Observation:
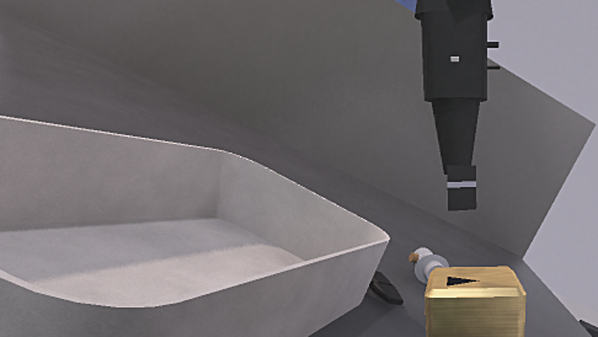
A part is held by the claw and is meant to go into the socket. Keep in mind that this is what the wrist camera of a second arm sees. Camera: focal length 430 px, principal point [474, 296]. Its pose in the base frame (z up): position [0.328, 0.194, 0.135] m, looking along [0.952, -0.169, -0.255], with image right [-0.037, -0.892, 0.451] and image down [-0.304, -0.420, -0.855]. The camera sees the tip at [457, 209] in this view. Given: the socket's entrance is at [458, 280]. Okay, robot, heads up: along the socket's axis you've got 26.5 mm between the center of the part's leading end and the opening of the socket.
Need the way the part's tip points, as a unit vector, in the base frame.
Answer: [-0.02, -0.46, -0.89]
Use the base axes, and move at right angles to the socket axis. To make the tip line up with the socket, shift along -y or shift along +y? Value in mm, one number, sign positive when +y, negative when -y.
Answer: 0
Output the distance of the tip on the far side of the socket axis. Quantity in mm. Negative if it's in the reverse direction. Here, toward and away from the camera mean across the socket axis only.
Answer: 0
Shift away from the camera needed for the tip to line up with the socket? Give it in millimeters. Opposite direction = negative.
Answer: 0
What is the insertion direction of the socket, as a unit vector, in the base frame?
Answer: [-0.02, -0.45, -0.89]
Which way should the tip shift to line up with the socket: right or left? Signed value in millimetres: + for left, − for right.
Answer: 0
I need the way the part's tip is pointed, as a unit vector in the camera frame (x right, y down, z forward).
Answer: [0.01, 0.96, 0.29]
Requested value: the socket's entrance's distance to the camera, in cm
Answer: 16.3 cm
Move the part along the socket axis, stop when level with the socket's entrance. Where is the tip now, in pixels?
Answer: [458, 280]
